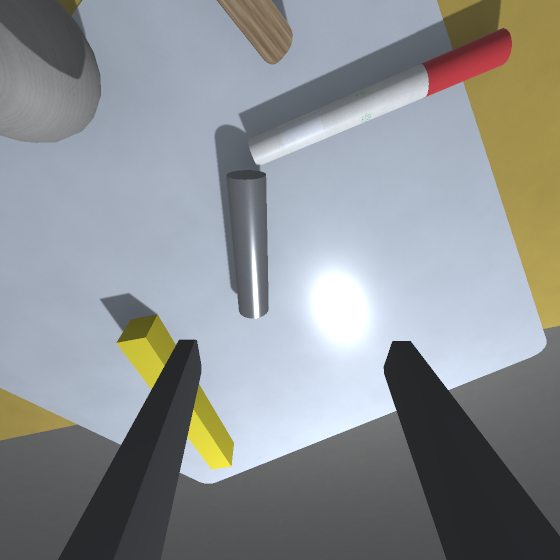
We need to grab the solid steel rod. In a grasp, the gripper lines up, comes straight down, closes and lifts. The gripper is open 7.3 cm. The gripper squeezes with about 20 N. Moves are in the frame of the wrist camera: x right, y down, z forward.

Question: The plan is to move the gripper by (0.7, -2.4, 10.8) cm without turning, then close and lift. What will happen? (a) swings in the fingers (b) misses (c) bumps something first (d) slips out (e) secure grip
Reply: c

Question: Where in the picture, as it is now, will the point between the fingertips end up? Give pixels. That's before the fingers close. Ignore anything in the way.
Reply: (296, 285)

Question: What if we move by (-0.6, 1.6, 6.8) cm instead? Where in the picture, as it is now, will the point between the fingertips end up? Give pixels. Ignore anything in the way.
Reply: (278, 352)

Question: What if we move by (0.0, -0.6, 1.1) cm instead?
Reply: (293, 332)

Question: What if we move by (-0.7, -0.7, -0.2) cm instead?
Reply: (277, 336)

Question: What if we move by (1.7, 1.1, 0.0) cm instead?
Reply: (339, 381)
